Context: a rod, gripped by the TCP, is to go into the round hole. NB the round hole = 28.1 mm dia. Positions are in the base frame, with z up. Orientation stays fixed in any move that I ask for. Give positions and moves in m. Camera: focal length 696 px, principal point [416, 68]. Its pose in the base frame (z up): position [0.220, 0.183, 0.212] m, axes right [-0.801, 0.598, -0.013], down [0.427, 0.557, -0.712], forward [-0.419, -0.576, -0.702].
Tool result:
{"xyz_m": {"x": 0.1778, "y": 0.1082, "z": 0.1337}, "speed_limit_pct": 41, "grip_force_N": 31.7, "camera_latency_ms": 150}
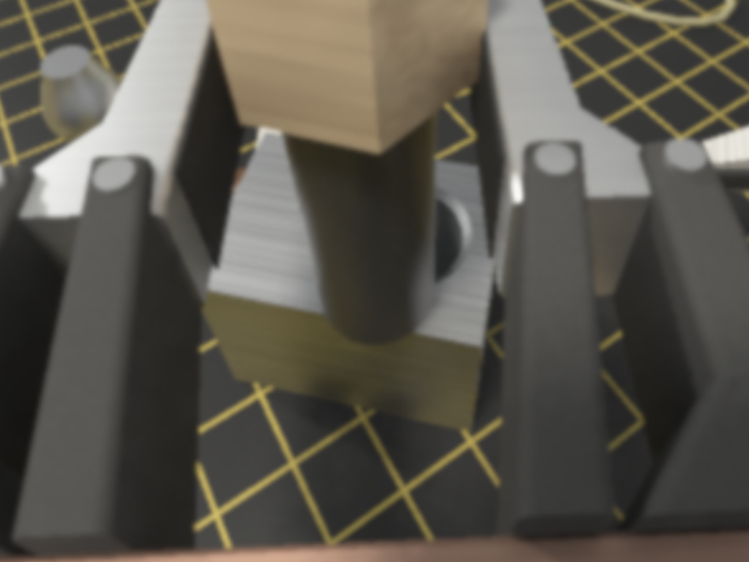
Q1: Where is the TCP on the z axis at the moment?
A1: 0.1337 m
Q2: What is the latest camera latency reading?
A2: 150 ms
